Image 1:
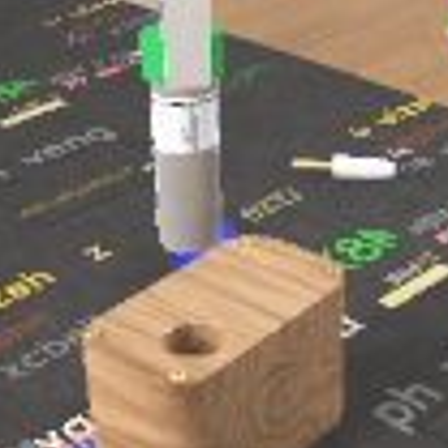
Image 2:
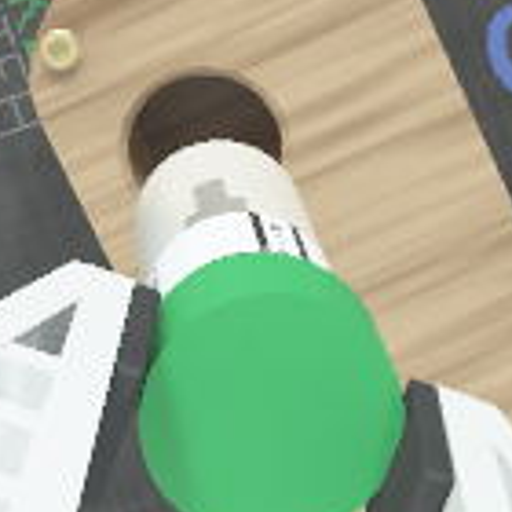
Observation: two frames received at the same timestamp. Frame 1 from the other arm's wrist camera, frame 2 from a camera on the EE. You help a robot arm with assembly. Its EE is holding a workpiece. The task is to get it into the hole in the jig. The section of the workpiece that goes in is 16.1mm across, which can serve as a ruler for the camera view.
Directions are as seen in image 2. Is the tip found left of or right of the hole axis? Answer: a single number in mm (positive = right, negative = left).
2
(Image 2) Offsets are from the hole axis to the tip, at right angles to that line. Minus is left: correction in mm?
-2 mm
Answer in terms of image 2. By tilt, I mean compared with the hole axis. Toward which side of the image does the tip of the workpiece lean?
Left
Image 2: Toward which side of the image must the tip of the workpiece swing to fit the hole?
Right
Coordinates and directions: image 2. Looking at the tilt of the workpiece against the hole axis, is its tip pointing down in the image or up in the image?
Up
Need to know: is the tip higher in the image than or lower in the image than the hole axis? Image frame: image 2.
Lower
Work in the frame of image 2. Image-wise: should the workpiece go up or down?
Up
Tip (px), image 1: [191, 241]
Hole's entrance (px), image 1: [195, 337]
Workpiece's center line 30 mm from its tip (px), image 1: [185, 131]
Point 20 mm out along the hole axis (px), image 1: [192, 273]
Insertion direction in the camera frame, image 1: [0.00, 0.85, 0.53]
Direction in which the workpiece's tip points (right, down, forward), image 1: [0.01, 0.89, 0.46]
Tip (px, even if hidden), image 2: [218, 220]
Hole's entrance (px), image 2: [205, 152]
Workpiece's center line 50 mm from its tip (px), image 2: [264, 393]
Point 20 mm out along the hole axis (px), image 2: [202, 193]
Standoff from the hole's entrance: 28 mm
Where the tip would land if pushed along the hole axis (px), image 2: [219, 159]
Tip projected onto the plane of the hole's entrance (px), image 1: [195, 333]
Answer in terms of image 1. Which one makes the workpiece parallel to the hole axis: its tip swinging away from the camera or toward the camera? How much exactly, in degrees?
Away, 5°
